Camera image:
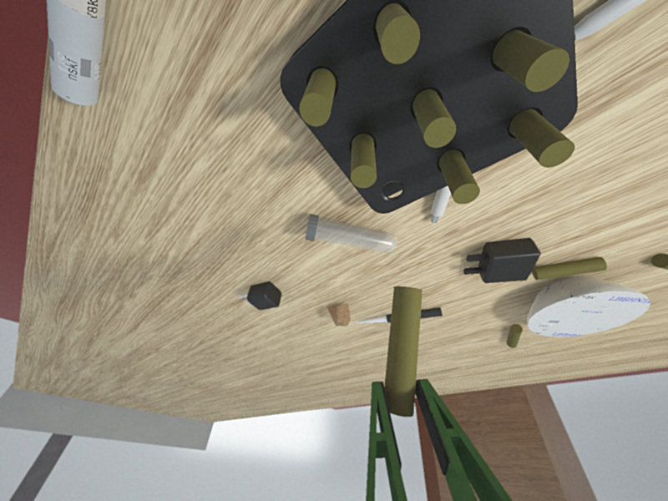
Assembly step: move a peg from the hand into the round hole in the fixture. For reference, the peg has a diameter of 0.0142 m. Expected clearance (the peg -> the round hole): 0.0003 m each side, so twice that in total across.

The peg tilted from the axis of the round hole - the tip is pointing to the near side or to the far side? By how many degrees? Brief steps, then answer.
If it were straight, the peg would be seen about 57° from end-on
It's seen about 83° from end-on
Its back end leans 83 - 57 = 26° to the far side, so its tip points to the near side
So: 26° to the near side
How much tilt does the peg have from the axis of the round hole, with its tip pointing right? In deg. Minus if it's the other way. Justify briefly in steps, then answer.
Tip at [407, 288]
50 mm back along its center line: [399, 394]
If it were straight, that would be at [424, 397]
The difference has a component of 26.7 px left
At about 2.4 px/mm, that's 26.7 / 2.4 = 11.1 mm
Its back end leans asin(11.1 / 50) = 13° that way, so its tip points right
So: 13
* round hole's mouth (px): [392, 191]
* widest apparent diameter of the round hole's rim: 21 px
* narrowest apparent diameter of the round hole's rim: 16 px
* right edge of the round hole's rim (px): [403, 189]
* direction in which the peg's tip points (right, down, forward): [0.15, -0.96, 0.23]
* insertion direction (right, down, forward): [0.06, -0.75, 0.66]
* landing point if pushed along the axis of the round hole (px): [393, 191]
